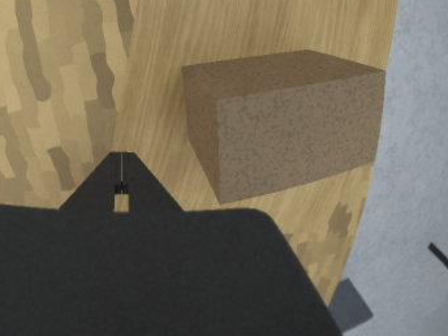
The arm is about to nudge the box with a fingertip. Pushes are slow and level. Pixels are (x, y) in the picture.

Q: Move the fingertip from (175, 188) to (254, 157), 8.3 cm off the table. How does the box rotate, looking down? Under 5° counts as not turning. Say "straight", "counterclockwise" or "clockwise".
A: straight

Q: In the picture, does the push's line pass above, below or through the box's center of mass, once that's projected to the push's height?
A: Through it

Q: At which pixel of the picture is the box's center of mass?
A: (277, 111)

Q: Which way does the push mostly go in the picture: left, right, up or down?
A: right
